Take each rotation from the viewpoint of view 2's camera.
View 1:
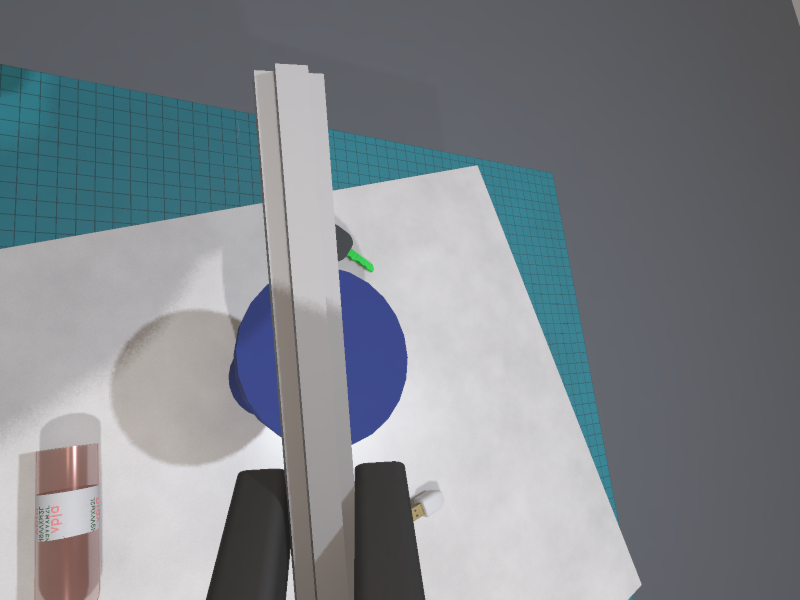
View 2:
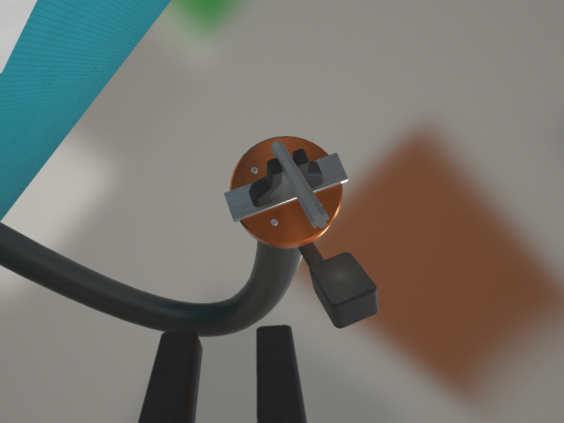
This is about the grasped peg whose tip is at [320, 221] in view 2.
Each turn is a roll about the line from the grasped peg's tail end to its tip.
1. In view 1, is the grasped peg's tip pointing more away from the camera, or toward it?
away
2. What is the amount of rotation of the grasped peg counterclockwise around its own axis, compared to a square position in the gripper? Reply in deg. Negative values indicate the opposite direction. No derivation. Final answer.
16
